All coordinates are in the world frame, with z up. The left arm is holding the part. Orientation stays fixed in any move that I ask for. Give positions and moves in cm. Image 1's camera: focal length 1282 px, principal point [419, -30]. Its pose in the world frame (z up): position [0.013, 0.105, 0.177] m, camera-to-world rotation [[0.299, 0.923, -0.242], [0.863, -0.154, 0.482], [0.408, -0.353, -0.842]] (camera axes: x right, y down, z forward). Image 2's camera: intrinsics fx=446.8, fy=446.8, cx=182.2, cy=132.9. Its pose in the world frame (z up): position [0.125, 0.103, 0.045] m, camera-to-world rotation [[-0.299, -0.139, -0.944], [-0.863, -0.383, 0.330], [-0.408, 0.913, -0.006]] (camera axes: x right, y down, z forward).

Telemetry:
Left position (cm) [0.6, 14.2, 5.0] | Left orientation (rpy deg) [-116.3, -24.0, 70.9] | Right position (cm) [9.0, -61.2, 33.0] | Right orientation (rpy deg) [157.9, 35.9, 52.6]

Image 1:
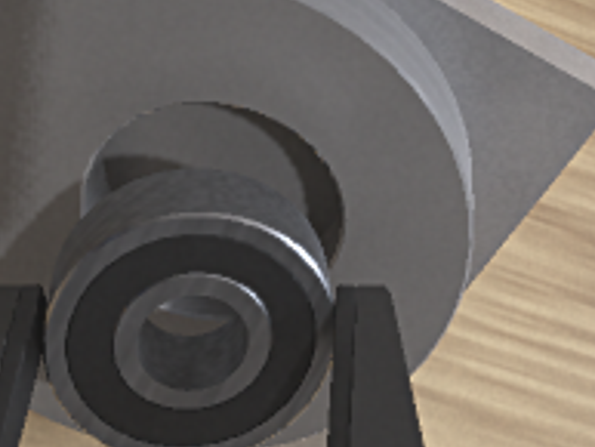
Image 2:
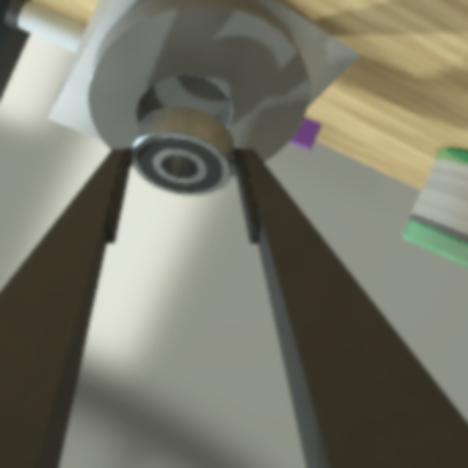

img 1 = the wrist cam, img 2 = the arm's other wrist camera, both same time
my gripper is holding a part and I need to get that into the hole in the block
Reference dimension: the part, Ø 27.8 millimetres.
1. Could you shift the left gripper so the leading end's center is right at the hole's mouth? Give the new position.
[-0.2, 14.8, 4.3]
